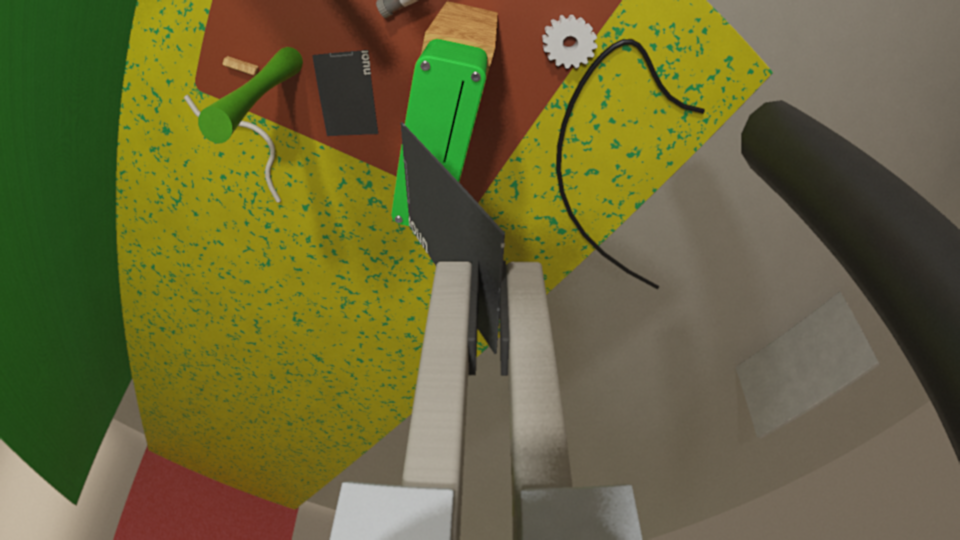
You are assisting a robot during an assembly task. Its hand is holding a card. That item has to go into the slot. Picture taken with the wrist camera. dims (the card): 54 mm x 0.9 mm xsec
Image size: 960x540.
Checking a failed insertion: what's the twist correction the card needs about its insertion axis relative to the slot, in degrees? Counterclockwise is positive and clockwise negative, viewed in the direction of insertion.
-12.1°
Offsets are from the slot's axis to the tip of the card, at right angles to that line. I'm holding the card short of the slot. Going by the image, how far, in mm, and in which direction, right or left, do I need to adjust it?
15.5 mm, right
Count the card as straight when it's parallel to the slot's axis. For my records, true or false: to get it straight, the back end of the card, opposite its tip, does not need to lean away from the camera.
False
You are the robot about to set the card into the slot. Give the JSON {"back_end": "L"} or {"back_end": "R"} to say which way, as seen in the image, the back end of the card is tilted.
{"back_end": "R"}
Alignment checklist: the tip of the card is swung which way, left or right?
left
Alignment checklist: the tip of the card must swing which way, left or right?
right
